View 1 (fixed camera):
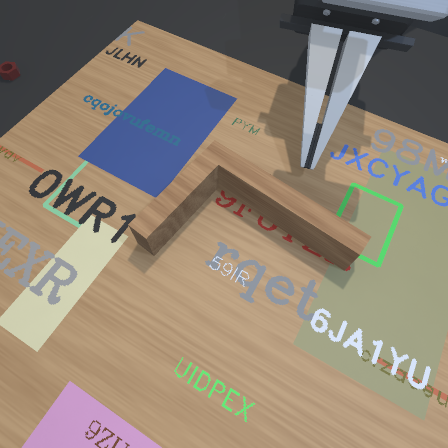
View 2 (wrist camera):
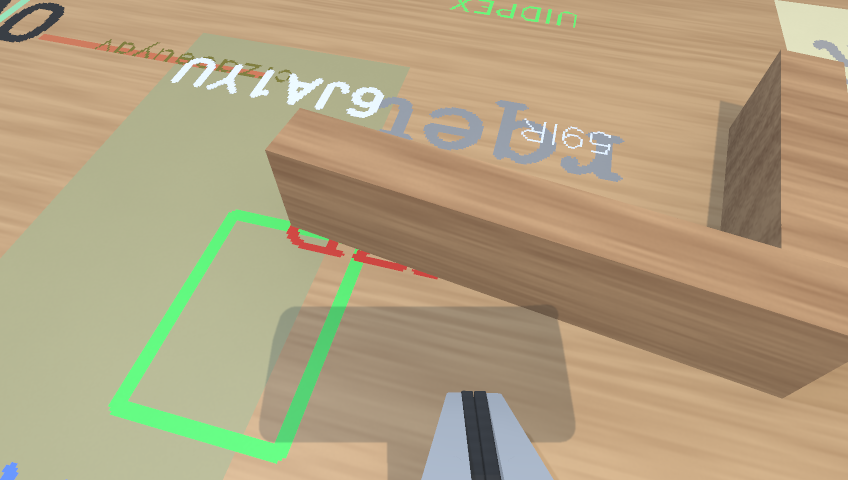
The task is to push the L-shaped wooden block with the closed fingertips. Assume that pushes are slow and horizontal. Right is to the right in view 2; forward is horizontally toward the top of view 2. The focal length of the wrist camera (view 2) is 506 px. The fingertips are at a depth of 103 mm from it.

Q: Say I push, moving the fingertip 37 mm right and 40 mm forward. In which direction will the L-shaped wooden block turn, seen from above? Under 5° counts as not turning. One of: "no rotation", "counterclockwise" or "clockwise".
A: no rotation

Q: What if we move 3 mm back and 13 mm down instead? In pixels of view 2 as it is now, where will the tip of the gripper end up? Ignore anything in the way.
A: (468, 437)

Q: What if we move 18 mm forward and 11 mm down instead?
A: (464, 346)
